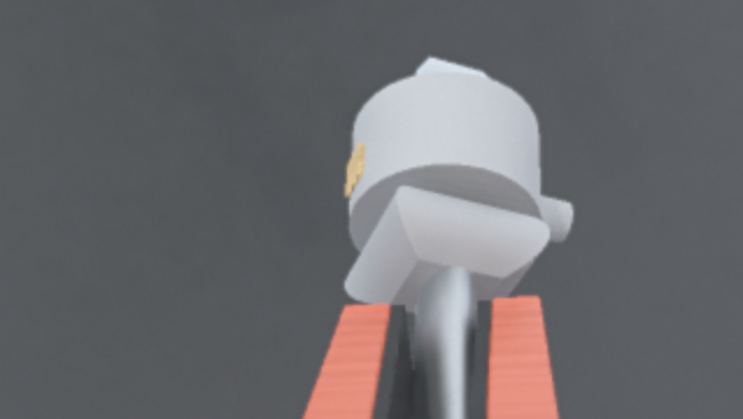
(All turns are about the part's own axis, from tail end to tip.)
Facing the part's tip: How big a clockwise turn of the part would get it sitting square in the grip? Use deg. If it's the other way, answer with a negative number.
27
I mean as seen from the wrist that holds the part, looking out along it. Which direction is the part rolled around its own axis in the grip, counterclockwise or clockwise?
clockwise
